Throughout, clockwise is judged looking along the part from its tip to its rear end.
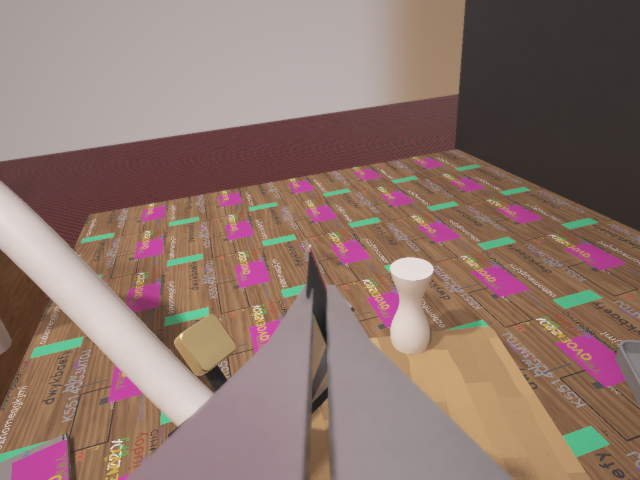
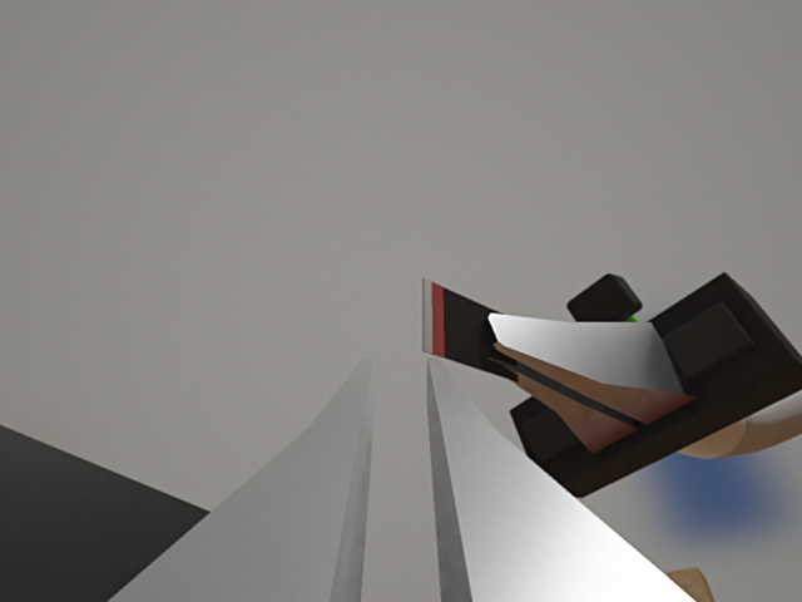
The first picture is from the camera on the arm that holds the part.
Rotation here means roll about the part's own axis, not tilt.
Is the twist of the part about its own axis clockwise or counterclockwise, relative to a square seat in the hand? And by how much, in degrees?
Clockwise, 20 degrees

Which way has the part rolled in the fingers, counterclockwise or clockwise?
Clockwise
